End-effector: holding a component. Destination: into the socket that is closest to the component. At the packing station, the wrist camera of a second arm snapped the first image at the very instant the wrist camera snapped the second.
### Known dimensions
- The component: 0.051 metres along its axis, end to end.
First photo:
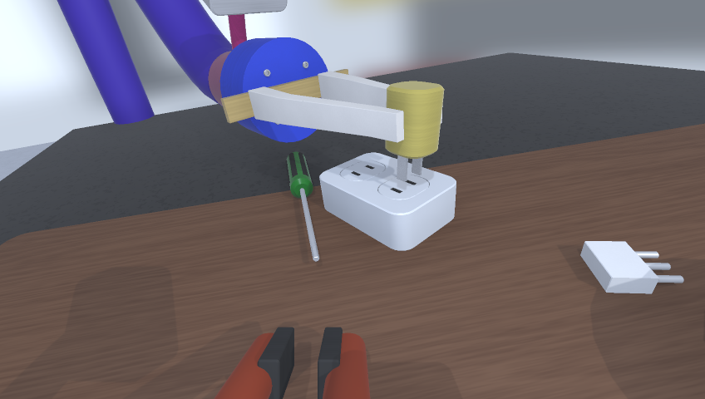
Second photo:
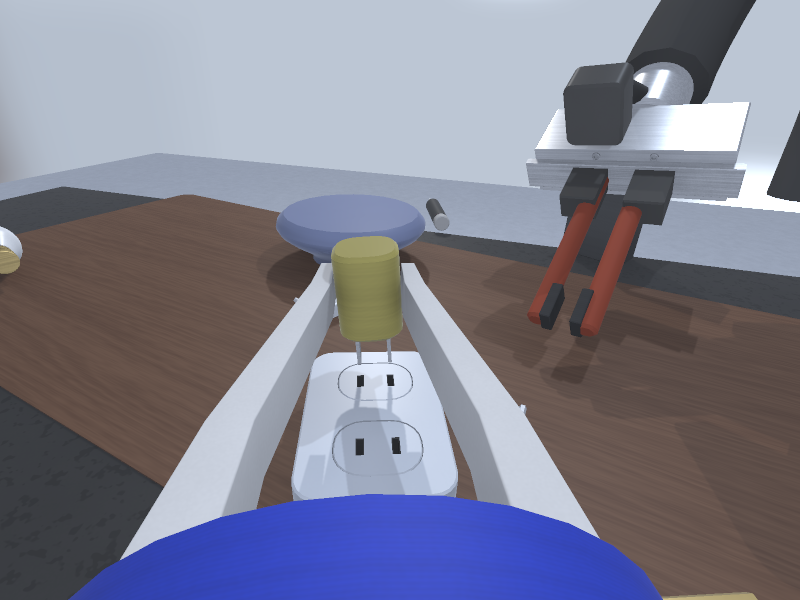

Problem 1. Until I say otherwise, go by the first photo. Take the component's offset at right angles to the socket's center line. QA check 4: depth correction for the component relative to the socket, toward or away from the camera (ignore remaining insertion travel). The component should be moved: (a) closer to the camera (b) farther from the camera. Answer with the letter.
b
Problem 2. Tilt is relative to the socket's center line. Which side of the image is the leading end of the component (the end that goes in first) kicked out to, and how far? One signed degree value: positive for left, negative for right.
4°
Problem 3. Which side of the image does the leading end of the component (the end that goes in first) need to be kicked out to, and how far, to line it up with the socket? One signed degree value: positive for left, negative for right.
-4°
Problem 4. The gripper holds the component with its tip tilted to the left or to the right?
The tip is tilted to the left.
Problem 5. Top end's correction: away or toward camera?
toward
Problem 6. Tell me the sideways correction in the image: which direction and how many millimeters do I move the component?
Left, 3.3 mm
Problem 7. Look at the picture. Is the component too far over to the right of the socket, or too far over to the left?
right
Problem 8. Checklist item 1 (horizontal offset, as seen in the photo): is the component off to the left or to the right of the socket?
Right
